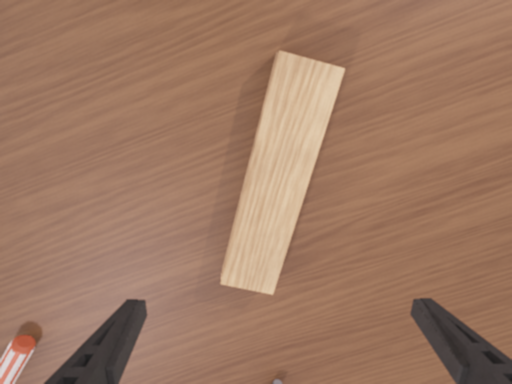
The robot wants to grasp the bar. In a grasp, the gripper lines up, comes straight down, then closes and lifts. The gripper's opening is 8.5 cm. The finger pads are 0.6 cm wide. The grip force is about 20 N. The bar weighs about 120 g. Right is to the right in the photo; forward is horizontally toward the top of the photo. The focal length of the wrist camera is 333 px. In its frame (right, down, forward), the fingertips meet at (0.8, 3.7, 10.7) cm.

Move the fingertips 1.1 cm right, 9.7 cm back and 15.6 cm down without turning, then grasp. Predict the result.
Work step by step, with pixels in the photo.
Open fingertips: (225, 279) and (324, 278)
Their height above the table: 1.0 cm
Way in: a finger hits the bar at (222, 284).
Answer: A finger hits the bar on the way in.

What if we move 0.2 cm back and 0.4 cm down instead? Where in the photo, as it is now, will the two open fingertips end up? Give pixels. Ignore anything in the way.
(151, 304) and (403, 303)

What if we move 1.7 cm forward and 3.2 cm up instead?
(93, 342) and (490, 339)

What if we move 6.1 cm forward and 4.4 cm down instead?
(162, 97) and (383, 99)

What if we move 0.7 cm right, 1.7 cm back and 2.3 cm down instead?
(186, 303) and (396, 302)

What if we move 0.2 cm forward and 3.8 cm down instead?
(172, 244) and (371, 244)

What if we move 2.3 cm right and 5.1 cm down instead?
(227, 233) and (409, 233)

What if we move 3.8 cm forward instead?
(131, 193) and (432, 194)
